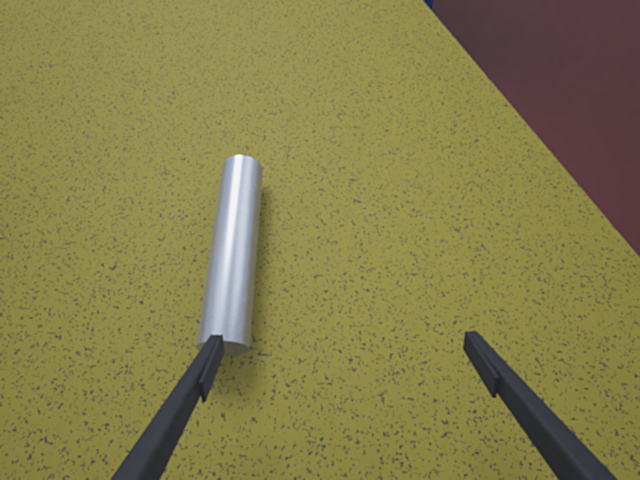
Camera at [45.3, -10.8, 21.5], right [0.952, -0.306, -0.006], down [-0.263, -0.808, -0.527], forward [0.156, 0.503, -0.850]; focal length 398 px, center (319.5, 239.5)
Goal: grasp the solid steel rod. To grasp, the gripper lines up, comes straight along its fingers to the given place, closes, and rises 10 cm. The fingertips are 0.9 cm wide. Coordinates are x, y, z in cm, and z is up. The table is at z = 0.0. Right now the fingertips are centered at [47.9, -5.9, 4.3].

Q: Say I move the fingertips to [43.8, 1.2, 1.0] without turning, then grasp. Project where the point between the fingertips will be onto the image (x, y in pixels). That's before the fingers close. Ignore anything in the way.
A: [233, 266]

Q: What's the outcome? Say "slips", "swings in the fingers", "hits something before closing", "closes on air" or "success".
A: success

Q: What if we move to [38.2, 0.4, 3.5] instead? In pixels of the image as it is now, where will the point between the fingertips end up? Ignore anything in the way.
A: [117, 286]

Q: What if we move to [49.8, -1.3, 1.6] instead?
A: [345, 268]
